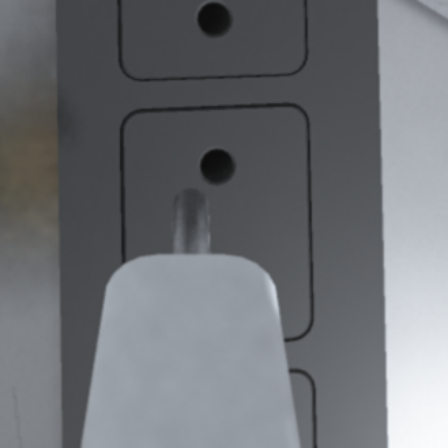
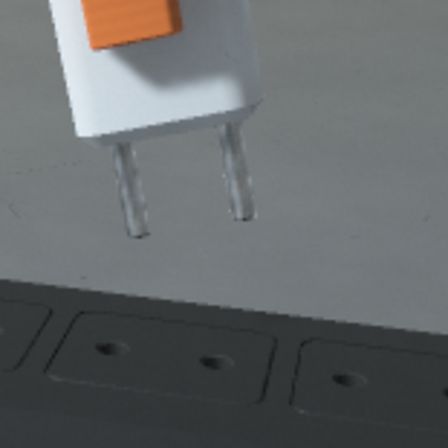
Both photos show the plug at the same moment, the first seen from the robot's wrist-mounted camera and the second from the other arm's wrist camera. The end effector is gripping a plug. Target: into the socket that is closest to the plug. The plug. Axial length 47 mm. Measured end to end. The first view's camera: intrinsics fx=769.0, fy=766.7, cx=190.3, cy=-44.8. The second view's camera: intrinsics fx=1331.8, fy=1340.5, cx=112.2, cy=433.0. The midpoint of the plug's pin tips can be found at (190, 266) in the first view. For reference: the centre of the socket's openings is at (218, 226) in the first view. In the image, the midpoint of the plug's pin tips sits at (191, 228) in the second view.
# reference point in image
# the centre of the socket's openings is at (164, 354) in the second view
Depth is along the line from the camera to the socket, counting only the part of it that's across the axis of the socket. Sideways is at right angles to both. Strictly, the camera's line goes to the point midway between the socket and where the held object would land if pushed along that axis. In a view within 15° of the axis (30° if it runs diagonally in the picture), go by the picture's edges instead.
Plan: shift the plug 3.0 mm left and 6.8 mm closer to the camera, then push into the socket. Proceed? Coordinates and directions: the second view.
Not yet. Tilt the plug's back end 15° right and 10° closer to the camera, pivoting on its tip. Then make that move, and slide it straight in.
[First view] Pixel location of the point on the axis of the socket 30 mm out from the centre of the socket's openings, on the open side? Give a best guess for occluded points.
(259, 306)
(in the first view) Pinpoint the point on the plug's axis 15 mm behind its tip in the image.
(190, 353)
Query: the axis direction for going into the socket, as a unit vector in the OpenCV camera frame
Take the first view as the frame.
[-0.13, 0.03, 0.99]
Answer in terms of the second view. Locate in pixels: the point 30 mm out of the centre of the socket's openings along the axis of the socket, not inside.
(176, 191)
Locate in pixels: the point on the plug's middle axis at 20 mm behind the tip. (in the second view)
(170, 112)
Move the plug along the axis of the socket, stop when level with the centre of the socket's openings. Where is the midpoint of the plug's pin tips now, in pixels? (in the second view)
(182, 340)
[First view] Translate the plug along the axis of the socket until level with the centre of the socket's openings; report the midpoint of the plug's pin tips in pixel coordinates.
(172, 215)
